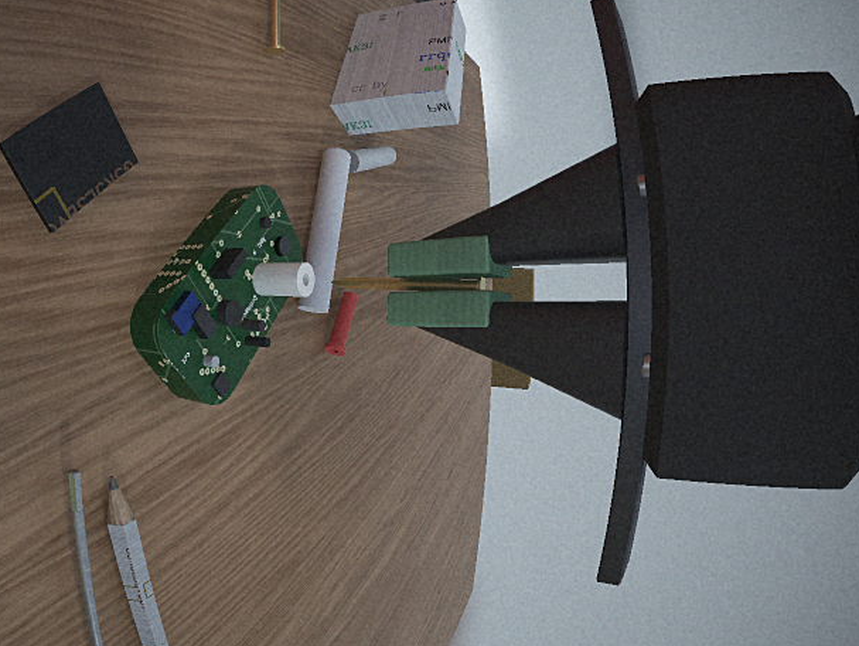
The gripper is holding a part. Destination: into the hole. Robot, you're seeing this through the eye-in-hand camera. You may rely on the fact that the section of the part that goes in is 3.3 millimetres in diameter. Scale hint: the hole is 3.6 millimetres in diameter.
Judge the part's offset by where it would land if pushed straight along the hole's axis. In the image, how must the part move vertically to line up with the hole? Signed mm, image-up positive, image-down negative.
+0.6 mm
